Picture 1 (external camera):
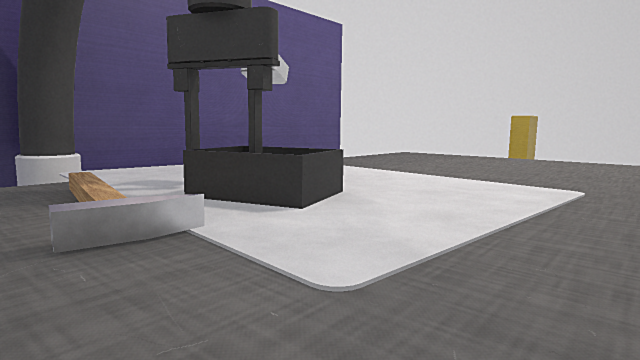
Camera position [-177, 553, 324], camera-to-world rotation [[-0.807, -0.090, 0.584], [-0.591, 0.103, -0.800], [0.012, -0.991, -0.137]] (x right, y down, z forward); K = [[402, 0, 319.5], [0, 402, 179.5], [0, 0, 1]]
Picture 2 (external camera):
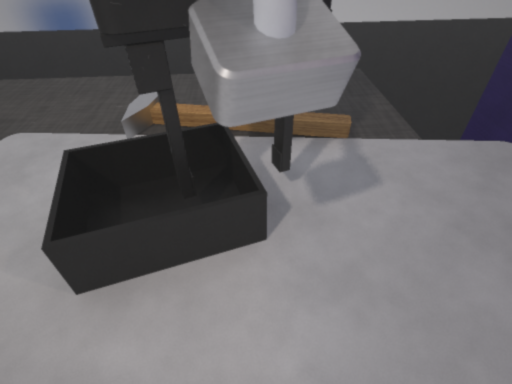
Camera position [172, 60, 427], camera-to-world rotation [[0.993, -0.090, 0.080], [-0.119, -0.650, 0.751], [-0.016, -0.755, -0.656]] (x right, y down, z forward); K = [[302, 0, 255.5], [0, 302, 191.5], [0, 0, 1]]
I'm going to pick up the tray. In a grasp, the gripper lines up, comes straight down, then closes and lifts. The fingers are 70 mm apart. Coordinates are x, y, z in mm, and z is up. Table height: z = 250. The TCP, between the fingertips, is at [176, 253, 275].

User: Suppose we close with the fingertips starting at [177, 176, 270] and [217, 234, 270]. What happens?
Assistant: It slips out as the fingers close.
